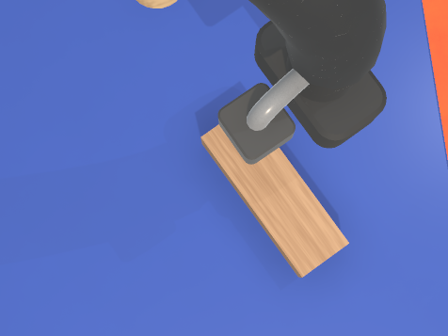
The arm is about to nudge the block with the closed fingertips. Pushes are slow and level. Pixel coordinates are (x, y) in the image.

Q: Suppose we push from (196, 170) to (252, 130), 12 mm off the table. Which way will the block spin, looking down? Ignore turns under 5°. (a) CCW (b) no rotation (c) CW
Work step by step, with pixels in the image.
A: In the image, it goes mostly right.
The center of mass is at (273, 191).
The push's line passes above the center of mass.
Pushing right, above the center of mass, turns it clockwise.
Answer: c
